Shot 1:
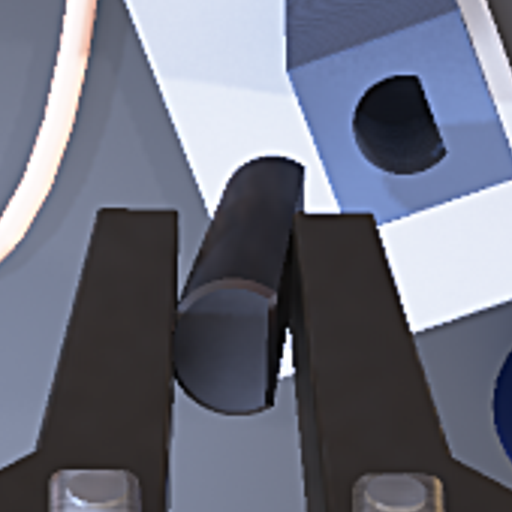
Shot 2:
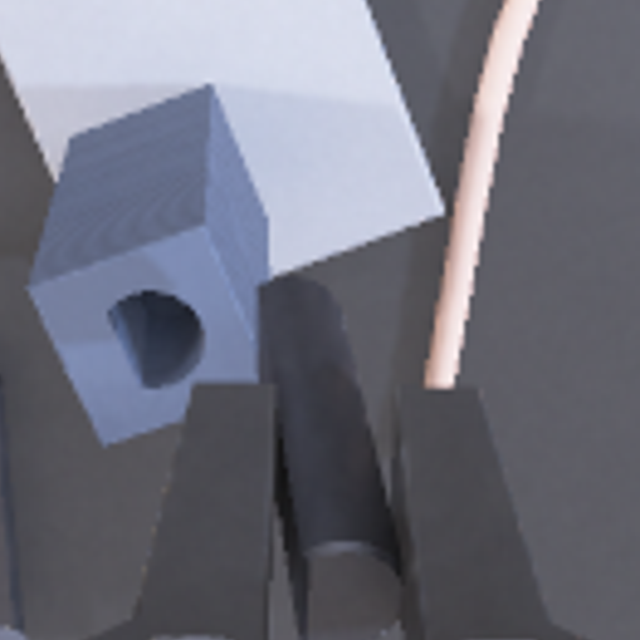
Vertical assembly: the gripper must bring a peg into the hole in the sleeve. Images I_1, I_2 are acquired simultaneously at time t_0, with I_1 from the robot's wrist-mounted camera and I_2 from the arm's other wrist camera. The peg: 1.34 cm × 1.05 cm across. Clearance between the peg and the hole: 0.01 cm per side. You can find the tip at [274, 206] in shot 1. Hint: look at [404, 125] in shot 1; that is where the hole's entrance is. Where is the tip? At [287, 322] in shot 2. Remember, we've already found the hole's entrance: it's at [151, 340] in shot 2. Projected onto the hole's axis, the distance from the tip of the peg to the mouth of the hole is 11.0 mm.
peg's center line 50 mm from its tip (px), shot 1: [237, 338]
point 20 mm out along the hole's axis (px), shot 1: [416, 176]
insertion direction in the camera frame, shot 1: [0.03, -0.15, 0.99]
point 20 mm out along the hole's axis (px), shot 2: [144, 412]
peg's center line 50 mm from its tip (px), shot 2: [336, 580]
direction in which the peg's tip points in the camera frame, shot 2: [-0.11, -0.34, 0.93]
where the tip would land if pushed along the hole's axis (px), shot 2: [285, 286]
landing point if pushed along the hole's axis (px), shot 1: [274, 177]

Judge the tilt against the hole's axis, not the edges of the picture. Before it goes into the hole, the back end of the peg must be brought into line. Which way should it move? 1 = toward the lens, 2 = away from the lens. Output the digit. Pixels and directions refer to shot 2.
1

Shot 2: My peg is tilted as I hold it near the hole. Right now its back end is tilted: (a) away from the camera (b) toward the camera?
a

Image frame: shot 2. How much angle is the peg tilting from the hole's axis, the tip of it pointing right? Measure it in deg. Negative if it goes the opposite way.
-4

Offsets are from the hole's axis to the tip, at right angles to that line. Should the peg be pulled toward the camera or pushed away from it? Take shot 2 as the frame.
pushed

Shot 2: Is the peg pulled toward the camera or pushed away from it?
pulled

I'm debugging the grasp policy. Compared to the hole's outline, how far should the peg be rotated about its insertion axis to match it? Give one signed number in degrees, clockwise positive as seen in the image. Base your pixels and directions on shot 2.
-22°

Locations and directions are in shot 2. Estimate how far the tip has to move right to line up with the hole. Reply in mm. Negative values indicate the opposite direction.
-17
